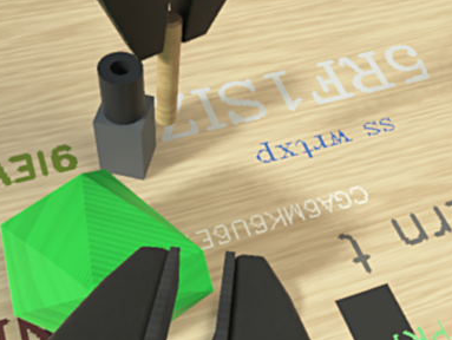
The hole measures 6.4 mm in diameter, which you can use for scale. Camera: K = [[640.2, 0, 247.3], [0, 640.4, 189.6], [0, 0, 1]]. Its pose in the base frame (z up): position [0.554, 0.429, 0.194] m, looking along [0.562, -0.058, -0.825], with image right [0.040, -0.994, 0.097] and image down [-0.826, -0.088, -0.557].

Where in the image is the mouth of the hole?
[120, 67]
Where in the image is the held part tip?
[166, 119]
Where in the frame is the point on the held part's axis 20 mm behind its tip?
[167, 72]
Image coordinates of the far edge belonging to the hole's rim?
[120, 60]
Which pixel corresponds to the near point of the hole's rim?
[120, 75]
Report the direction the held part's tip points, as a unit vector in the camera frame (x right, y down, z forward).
[-0.13, 0.54, 0.83]
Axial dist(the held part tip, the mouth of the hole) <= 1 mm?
Yes
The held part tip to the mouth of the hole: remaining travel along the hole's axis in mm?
0.2 mm
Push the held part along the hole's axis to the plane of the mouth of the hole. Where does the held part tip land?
[166, 120]
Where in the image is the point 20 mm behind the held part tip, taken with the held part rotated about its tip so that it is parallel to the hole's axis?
[165, 71]
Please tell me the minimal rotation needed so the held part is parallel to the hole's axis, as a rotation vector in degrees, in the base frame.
[-2, 1, 0]
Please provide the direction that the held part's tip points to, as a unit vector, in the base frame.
[0.02, 0.03, -1.00]
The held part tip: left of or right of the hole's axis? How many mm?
Right, 12.8 mm
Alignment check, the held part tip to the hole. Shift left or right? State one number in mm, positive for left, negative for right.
12.8
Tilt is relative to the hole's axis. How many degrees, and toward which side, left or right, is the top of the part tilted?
2 degrees, right
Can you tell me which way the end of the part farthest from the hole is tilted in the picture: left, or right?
Right
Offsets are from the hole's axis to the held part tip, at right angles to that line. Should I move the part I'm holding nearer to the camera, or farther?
I should move it farther.
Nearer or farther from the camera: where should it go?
farther
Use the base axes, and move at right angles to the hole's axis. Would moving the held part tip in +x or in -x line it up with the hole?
+x
